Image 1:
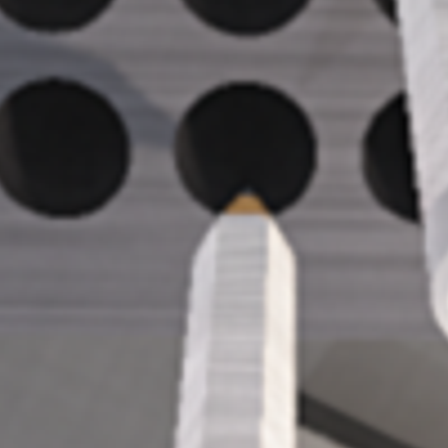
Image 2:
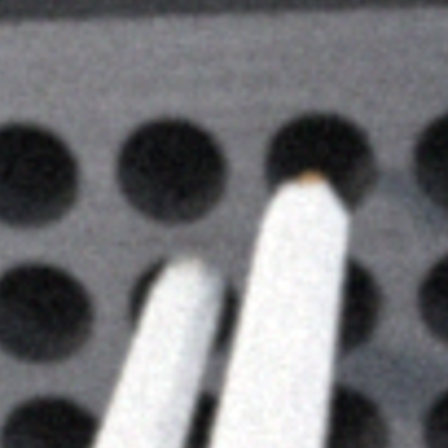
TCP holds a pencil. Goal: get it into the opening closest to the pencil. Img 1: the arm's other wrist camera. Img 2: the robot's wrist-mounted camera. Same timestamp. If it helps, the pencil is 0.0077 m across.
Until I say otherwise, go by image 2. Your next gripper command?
It's lined up and straight, so push it straight in.
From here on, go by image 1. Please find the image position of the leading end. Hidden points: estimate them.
(247, 195)
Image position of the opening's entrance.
(246, 152)
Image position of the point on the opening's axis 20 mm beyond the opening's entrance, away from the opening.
(241, 245)
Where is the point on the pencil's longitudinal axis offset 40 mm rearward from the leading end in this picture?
(236, 412)
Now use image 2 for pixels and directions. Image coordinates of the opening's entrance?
(320, 166)
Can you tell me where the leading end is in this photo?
(313, 176)
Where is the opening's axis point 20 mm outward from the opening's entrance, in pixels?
(309, 230)
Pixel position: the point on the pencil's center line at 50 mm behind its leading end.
(278, 378)
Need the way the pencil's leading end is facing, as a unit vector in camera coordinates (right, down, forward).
[0.00, -0.33, 0.95]
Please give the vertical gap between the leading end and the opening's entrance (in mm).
6.6 mm
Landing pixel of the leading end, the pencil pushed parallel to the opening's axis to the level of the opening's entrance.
(317, 156)
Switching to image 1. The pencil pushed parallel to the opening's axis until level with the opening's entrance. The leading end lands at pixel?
(249, 166)
